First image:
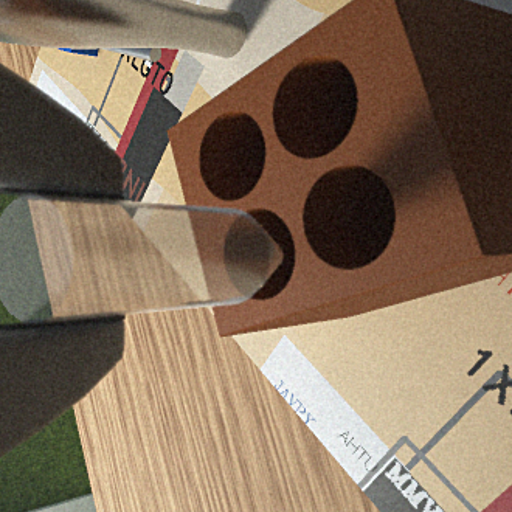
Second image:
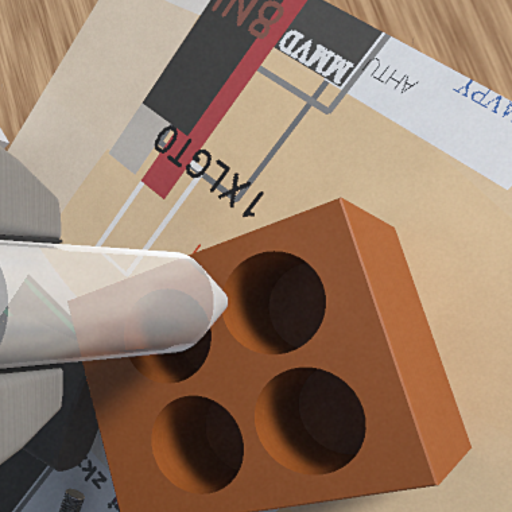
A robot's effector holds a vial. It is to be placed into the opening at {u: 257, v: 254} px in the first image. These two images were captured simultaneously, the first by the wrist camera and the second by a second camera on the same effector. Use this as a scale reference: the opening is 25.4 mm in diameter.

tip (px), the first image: (273, 255)
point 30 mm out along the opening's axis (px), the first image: (176, 259)
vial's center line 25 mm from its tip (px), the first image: (215, 256)
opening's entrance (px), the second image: (271, 302)
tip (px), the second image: (217, 301)
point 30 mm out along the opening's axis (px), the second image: (224, 298)
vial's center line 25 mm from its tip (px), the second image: (157, 302)
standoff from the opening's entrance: 6.7 mm
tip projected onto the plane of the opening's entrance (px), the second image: (227, 302)
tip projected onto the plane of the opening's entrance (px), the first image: (290, 254)
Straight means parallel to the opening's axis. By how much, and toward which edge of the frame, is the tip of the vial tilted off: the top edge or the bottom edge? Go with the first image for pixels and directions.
2° toward the bottom edge
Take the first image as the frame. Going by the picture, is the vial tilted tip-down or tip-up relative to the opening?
tip-down
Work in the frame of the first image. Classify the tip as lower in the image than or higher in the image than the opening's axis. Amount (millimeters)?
lower, 0.7 mm
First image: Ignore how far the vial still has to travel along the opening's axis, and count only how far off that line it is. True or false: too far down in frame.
True
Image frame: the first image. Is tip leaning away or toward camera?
away
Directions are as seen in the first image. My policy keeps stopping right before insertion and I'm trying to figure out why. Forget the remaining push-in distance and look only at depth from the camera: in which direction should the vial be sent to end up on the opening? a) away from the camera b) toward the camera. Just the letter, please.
a
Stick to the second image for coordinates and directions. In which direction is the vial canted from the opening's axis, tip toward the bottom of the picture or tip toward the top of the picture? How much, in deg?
up, 3°
